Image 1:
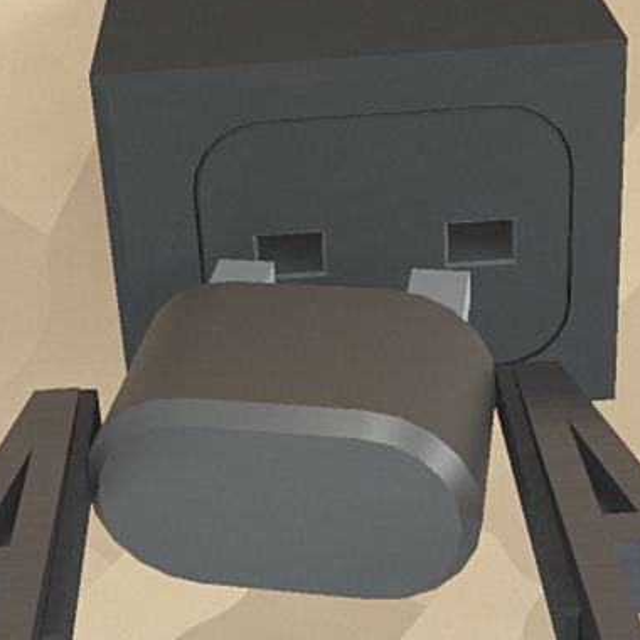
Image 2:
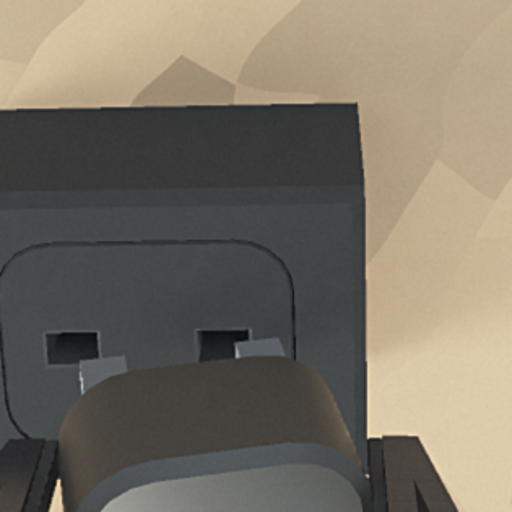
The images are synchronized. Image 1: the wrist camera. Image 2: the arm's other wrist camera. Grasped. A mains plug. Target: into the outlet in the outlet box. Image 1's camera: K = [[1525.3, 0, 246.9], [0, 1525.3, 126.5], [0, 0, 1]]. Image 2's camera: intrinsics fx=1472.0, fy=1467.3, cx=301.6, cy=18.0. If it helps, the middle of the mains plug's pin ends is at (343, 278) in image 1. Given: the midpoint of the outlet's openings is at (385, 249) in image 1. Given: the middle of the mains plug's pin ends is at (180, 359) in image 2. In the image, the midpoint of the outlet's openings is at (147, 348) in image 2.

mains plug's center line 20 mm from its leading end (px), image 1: (314, 379)
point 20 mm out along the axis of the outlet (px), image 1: (402, 344)
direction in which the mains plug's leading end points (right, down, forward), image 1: [0.20, -0.42, 0.88]
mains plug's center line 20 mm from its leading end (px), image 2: (200, 438)
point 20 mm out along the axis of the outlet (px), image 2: (132, 426)
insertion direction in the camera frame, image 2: [0.00, -0.30, 0.95]
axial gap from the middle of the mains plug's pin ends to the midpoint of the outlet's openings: 0.0046 m
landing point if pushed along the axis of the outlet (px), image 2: (183, 343)
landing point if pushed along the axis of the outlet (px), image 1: (341, 258)
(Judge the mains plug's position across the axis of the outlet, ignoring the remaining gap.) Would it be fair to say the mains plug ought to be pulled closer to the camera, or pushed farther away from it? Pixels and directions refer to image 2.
pushed
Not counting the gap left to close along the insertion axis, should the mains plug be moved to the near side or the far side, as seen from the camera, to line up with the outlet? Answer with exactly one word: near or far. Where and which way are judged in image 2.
far
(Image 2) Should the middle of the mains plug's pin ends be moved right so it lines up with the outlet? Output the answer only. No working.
no
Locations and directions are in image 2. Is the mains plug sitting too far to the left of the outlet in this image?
No
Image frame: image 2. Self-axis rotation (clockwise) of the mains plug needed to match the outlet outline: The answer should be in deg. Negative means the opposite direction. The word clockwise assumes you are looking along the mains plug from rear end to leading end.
-1
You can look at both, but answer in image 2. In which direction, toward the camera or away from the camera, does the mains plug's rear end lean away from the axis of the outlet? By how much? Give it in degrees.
toward, 2 degrees
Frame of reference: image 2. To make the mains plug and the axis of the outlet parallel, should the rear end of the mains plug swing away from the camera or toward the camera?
away
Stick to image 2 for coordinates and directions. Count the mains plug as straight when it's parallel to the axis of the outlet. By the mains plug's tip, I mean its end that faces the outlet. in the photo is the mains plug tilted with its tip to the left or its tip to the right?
left
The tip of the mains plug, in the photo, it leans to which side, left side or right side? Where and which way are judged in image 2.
left
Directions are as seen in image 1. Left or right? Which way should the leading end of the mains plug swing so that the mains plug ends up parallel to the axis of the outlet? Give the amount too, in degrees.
left, 12 degrees
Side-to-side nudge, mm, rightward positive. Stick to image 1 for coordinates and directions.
5.2 mm
